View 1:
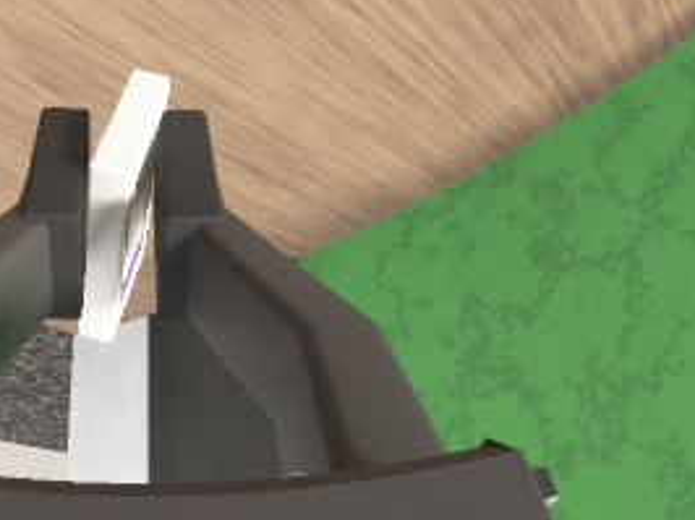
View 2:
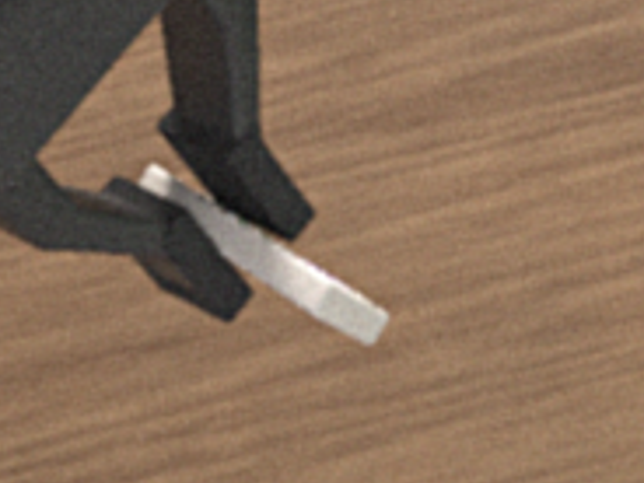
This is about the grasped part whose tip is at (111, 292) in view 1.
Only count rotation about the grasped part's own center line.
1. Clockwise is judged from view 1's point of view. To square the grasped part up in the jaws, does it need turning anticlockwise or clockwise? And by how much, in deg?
15° anticlockwise
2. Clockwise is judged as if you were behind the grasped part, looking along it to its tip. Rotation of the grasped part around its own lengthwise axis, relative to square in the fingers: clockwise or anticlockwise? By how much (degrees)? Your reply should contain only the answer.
15° clockwise
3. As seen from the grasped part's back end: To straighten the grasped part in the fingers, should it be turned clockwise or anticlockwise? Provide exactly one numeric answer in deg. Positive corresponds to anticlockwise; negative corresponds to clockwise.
15
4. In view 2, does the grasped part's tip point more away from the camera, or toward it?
Toward
